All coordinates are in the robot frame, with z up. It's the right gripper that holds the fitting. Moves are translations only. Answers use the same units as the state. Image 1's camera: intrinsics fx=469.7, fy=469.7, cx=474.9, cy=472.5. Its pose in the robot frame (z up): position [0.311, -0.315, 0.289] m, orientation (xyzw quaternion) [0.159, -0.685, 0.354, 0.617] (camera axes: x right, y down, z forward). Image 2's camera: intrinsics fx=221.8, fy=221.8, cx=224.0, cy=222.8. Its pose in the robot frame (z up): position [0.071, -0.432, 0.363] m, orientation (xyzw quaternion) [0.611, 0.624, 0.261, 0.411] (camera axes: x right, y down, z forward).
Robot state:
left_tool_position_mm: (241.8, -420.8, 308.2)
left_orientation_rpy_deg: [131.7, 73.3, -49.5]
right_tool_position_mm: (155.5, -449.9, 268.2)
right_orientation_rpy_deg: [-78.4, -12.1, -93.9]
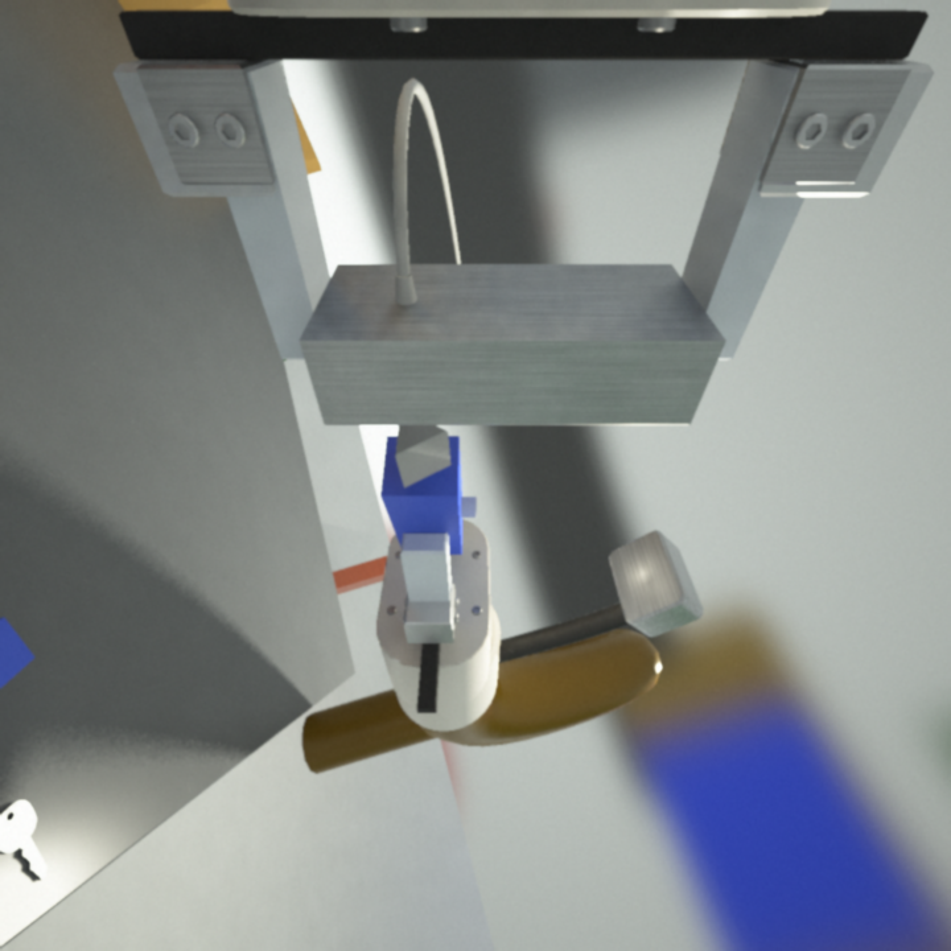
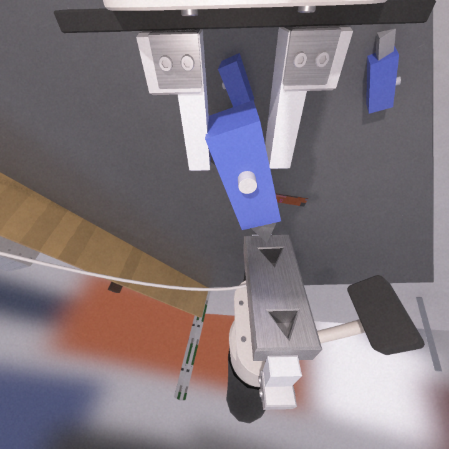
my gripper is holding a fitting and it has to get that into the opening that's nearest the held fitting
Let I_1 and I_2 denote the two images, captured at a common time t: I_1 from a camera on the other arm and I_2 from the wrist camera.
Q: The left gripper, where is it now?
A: (241.8, -420.8, 308.2)
